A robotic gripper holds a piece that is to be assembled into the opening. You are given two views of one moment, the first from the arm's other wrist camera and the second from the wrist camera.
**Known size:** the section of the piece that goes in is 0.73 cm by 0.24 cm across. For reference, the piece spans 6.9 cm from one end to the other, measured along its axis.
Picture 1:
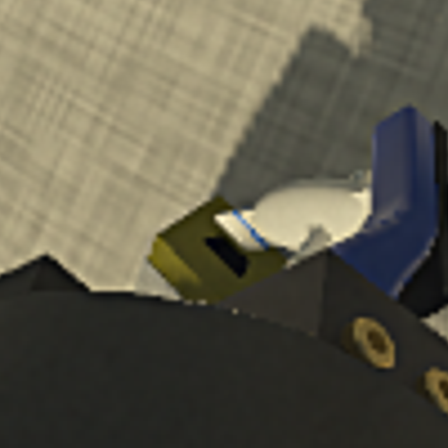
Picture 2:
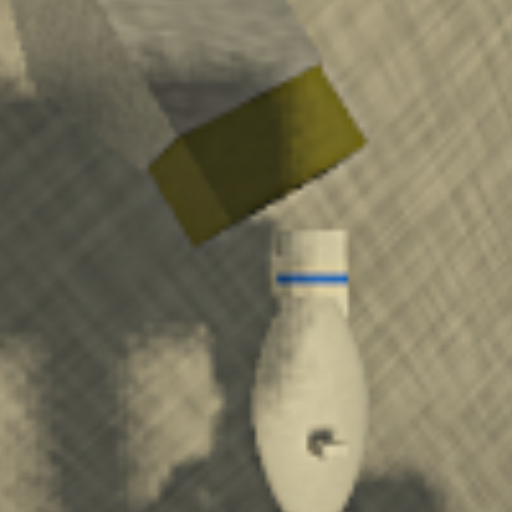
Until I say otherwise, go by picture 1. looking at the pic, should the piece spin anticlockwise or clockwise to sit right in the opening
clockwise
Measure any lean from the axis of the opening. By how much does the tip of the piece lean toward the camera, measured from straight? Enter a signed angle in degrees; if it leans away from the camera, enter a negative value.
-7°
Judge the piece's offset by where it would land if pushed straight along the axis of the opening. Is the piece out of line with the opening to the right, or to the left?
left
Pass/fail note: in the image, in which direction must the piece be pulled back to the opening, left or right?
Right
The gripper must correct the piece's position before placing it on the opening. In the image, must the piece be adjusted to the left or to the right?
To the right
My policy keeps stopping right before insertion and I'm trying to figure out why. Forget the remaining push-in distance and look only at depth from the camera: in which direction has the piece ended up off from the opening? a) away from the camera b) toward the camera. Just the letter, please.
a
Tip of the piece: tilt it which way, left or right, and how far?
30° to the right
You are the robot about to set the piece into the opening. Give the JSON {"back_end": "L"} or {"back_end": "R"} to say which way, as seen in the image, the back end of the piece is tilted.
{"back_end": "R"}
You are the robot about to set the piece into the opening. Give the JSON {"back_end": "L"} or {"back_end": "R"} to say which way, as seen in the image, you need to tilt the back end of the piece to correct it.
{"back_end": "L"}
